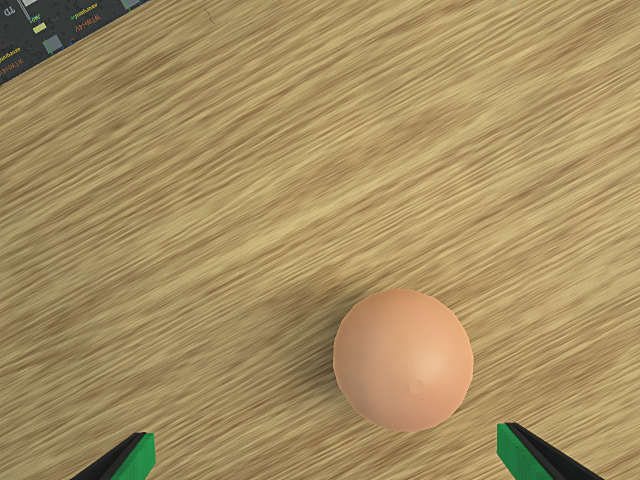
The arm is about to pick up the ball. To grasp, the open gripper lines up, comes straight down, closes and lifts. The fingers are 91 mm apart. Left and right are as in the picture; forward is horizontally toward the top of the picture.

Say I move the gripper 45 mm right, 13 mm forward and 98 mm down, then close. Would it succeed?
No

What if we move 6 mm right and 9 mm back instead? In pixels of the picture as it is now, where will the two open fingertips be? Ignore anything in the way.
[180, 479] and [519, 470]

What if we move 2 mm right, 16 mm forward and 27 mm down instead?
[192, 354] and [467, 346]
